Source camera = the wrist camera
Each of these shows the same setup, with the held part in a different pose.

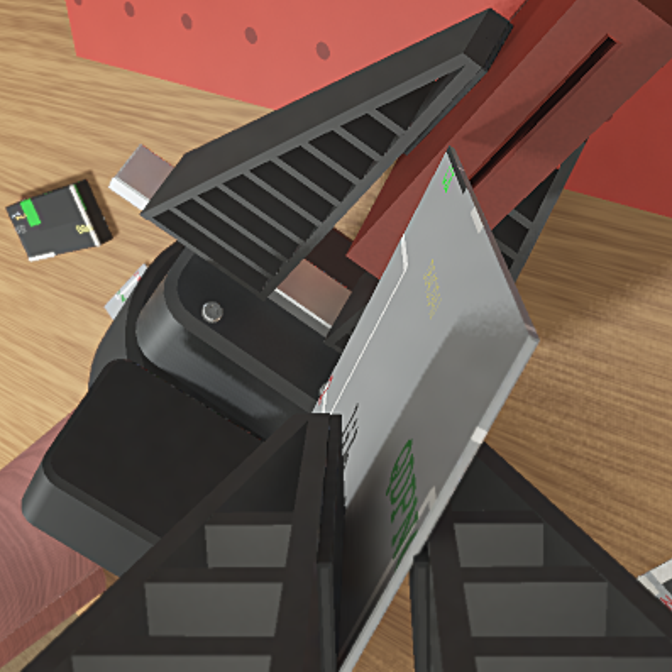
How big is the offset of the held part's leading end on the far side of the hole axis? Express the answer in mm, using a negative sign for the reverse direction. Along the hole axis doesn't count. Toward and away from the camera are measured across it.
23
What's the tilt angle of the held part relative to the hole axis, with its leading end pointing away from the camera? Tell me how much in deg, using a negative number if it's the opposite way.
30.4
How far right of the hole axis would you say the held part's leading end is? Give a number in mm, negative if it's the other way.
-8
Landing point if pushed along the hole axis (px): (400, 243)

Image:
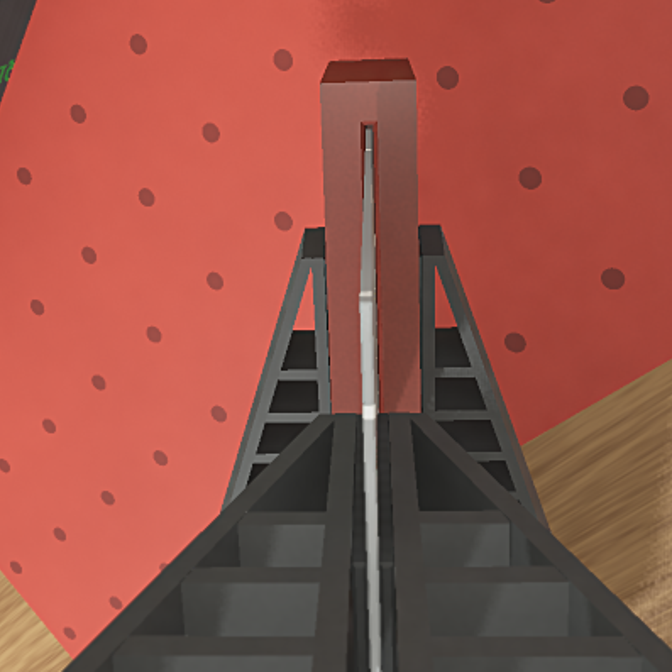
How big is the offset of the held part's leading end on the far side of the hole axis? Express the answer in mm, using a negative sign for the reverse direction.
0
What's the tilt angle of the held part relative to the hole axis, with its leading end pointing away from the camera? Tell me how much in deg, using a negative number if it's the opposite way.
0.0
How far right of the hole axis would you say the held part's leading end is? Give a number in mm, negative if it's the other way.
0
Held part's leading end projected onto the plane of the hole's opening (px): (373, 296)

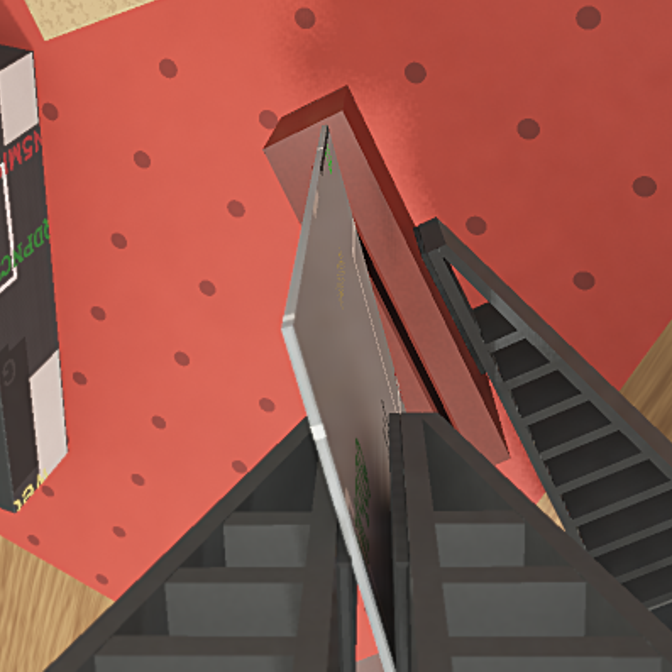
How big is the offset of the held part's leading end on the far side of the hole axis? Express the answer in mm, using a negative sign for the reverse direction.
-7
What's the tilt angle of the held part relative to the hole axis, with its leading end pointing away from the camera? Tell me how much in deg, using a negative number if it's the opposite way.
-1.7
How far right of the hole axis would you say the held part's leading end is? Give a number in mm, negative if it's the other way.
-3
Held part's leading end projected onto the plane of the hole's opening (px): (369, 268)

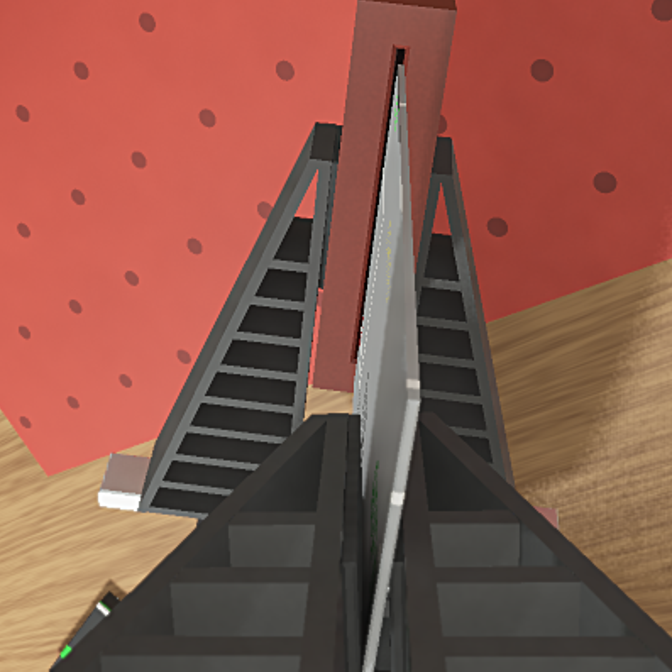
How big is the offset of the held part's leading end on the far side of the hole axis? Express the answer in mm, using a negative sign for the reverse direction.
0
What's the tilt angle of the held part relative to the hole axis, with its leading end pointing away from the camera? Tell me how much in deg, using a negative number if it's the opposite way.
0.1
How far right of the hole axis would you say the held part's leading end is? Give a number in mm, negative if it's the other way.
0
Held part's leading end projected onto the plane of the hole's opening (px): (378, 216)

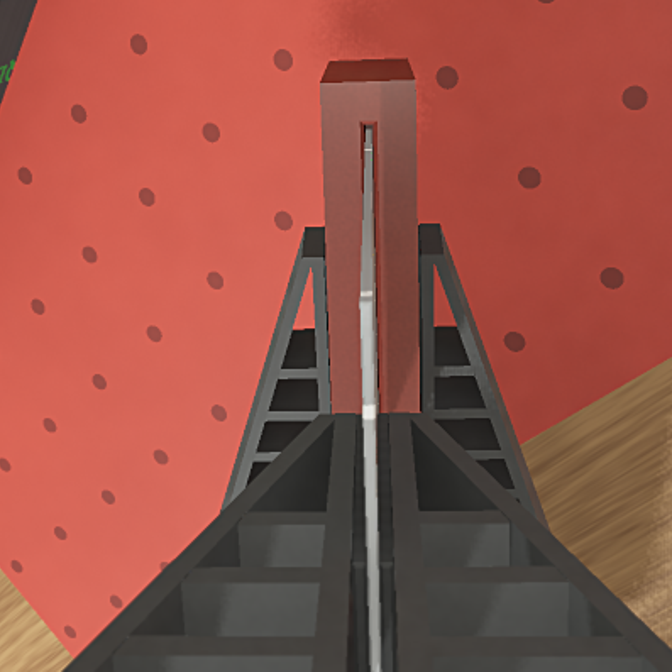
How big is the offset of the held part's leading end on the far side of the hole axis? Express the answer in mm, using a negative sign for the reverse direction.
0
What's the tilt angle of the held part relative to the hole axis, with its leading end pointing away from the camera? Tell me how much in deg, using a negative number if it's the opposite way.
0.0
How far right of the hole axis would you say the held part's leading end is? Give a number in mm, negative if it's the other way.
0
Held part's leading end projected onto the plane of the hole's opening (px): (372, 295)

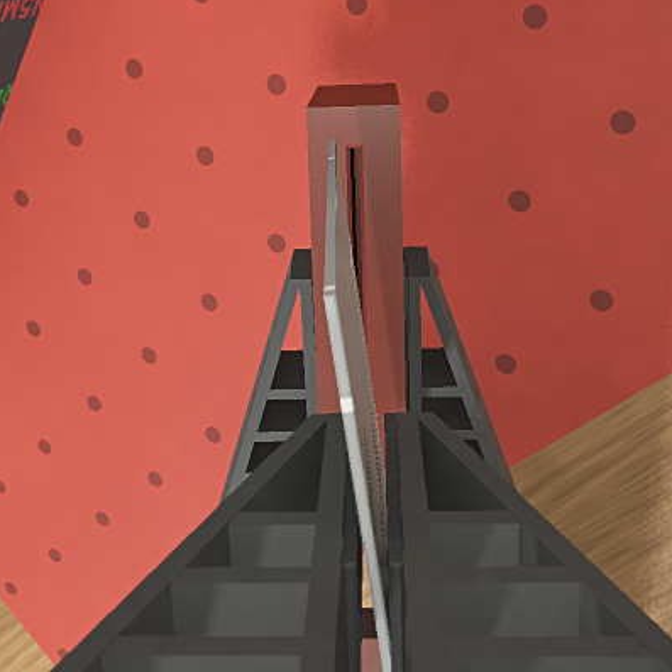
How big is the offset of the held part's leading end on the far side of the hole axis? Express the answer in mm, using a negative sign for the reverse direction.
-3
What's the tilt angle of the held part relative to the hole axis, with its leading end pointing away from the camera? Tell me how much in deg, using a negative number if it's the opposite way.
0.1
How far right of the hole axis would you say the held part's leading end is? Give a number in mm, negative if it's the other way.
0
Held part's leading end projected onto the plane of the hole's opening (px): (358, 301)

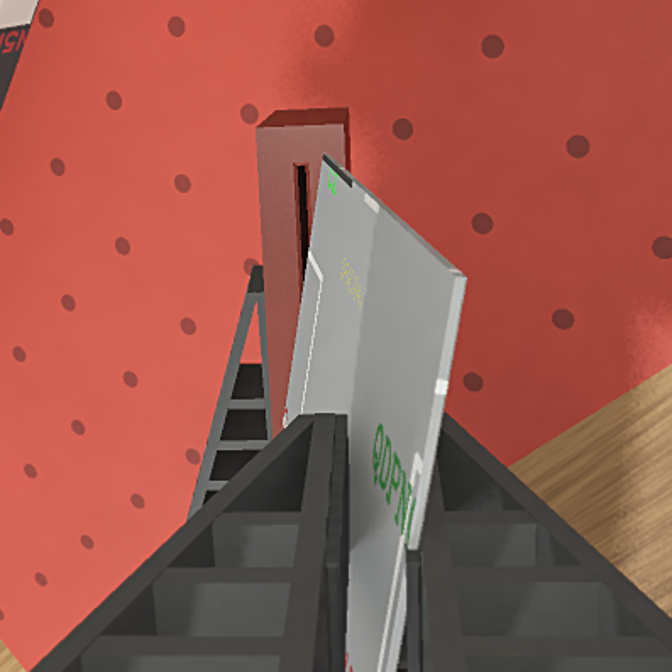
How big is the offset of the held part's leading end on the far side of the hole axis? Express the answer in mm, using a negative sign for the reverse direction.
-4
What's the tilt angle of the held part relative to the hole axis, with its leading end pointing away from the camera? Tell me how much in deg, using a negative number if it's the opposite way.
2.3
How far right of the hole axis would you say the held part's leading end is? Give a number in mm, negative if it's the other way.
-1
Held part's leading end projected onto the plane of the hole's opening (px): (305, 302)

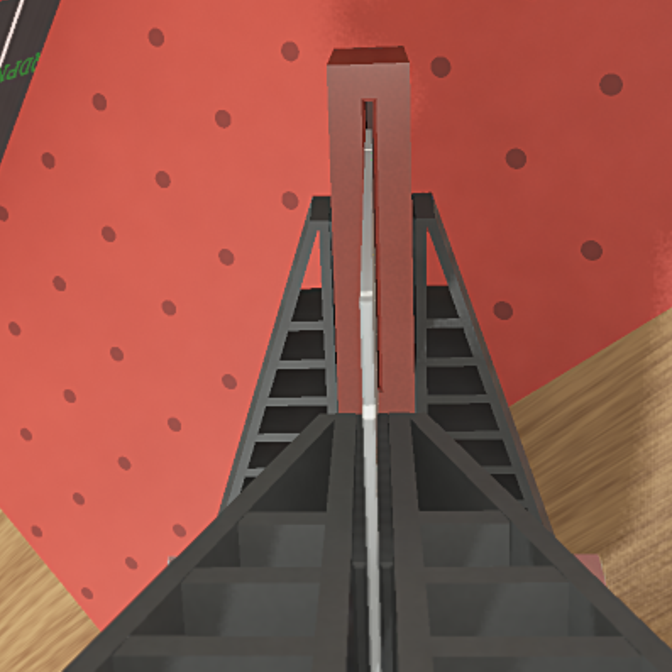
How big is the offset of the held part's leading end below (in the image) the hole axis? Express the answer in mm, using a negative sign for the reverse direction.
0
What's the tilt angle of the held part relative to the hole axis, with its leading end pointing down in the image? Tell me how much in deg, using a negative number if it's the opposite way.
0.0
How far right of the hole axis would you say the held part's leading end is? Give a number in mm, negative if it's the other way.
0
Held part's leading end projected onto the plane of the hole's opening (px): (372, 252)
